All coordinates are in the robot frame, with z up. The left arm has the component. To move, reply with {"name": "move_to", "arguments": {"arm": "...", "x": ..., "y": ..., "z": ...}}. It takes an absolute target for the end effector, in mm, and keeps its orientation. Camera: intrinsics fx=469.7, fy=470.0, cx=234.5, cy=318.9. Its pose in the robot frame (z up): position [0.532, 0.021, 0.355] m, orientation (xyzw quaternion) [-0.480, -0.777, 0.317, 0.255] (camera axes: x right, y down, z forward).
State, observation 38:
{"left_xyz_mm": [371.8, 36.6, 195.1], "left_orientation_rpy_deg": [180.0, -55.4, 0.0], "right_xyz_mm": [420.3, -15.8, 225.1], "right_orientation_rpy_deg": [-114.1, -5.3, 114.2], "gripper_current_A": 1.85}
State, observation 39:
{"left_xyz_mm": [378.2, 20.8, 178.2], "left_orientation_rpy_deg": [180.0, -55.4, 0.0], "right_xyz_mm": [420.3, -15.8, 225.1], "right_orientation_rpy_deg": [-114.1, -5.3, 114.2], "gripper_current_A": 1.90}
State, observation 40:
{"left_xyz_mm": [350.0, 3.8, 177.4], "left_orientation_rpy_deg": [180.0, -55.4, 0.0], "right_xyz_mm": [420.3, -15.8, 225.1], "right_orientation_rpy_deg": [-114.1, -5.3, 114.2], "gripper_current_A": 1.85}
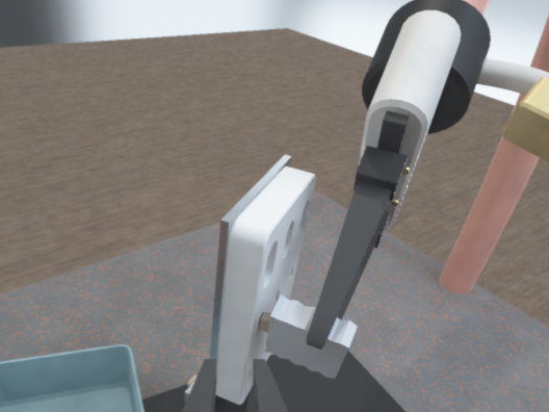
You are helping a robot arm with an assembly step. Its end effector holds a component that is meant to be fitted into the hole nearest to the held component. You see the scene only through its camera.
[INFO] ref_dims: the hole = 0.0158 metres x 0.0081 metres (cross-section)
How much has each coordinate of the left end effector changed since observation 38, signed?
[-21.8, -32.8, -17.7]

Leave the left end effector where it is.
{"name": "move_to", "arguments": {"arm": "left", "x": 350.0, "y": 3.8, "z": 177.4}}
